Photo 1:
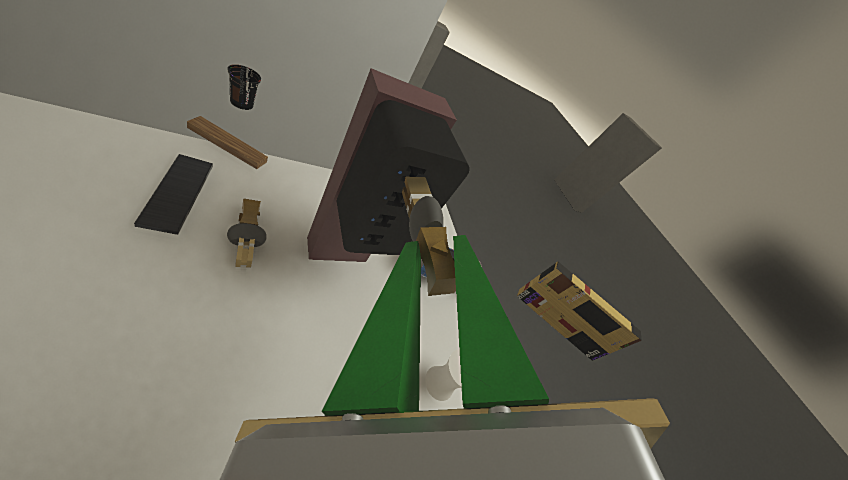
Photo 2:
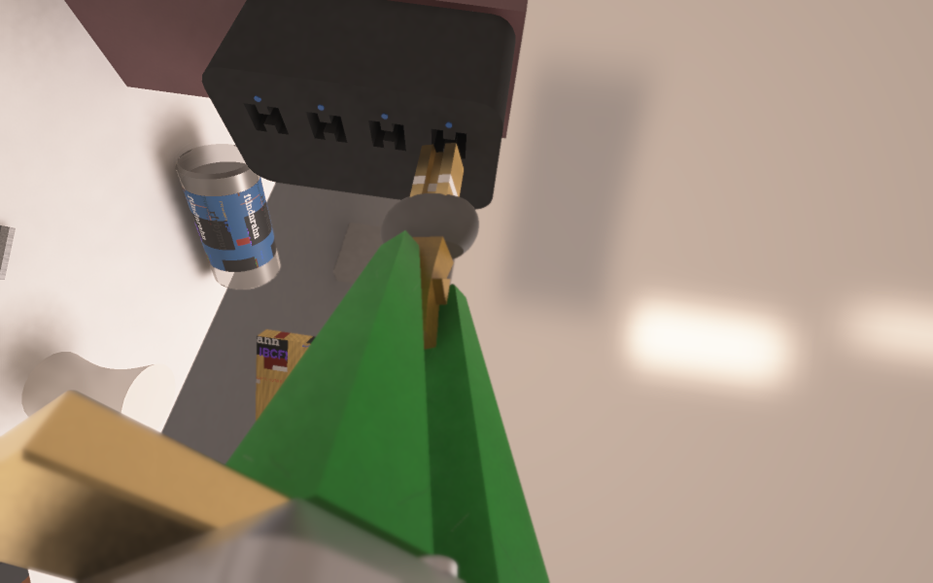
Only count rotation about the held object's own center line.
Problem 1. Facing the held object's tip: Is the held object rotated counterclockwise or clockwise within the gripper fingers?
Counterclockwise
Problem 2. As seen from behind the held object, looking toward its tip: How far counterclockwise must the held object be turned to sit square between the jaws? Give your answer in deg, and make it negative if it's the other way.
25
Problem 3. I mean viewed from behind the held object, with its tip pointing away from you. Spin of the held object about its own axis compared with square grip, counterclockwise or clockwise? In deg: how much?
Clockwise, 25°
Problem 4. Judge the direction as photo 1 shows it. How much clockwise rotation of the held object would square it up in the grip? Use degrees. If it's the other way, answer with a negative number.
-25
